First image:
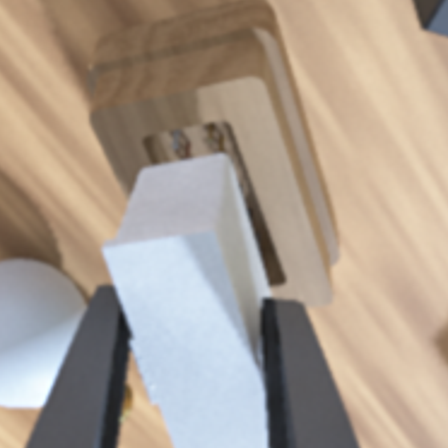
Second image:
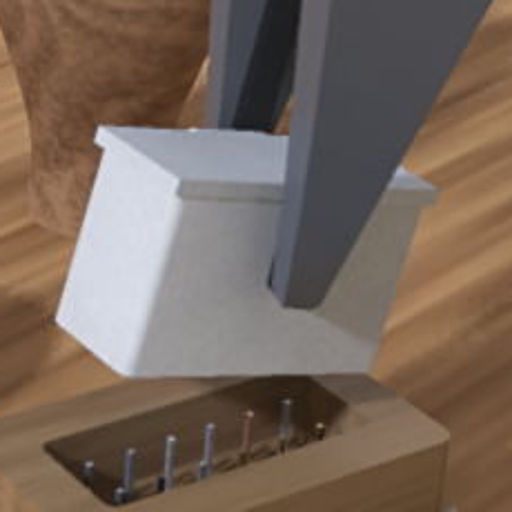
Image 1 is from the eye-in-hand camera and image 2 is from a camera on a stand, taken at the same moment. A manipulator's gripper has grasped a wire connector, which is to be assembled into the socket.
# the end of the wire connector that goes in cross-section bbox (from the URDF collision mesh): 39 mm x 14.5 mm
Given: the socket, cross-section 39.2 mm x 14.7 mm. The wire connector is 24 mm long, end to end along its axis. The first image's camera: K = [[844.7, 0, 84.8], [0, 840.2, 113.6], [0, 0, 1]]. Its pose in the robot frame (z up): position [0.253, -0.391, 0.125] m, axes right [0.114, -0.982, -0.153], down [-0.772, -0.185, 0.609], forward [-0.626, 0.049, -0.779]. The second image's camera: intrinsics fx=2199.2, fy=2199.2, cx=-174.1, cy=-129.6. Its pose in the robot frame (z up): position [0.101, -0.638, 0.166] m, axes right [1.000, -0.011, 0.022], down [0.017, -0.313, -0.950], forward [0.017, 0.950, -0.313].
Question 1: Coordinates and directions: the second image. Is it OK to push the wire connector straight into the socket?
No. Swing the wire connector's back end 11° left and 9° closer to the camera, pivoting on its leading end. Then slide it straight in.

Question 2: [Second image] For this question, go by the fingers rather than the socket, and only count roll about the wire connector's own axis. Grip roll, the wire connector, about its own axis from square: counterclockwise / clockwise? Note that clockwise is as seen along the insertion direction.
counterclockwise
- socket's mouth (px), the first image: [218, 214]
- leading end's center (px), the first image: [216, 266]
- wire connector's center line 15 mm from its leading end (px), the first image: [206, 324]
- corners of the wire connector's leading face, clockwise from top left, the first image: [137, 168], [229, 150], [290, 358], [204, 367]
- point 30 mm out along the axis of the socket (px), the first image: [211, 361]
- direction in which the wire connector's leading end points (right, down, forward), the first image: [0.23, -0.40, 0.89]
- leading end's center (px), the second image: [215, 347]
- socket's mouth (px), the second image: [207, 433]
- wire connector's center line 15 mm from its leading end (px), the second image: [250, 230]
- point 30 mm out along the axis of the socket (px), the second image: [227, 207]
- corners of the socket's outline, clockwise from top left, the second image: [37, 444], [294, 365], [374, 423], [110, 509]
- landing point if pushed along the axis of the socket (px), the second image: [207, 433]
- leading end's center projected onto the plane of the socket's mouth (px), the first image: [218, 215]

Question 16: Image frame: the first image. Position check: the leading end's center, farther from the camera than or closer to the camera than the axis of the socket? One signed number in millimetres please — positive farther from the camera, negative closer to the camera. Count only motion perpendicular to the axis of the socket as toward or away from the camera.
0.0
